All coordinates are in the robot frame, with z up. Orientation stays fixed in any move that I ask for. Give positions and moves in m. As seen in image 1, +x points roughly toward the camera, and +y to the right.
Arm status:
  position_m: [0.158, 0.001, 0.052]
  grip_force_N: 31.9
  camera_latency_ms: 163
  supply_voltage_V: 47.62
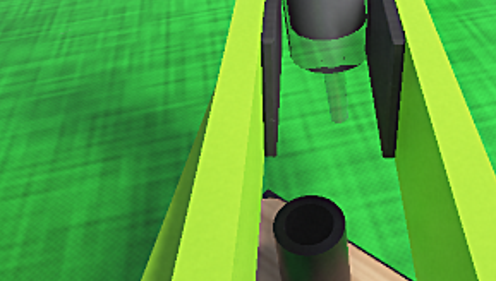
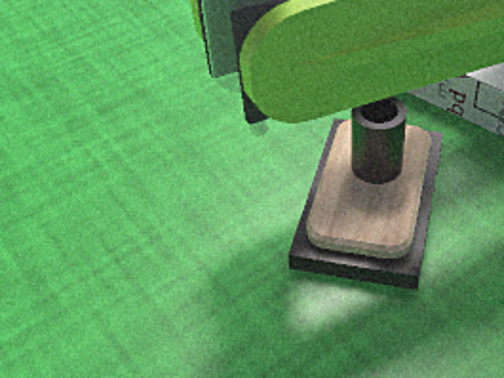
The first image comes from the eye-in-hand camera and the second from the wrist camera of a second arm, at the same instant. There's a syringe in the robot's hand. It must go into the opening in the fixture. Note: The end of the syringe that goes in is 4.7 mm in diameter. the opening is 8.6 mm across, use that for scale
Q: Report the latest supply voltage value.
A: 47.62 V
